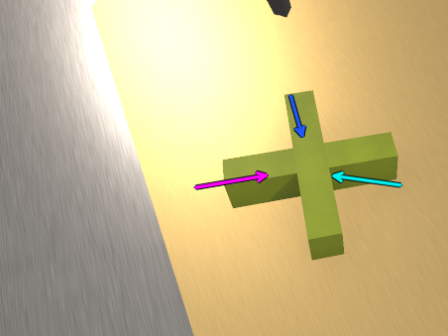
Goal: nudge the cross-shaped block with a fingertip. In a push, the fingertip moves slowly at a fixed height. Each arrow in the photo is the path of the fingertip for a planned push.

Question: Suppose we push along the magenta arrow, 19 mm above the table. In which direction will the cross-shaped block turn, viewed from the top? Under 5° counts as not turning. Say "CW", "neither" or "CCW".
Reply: neither
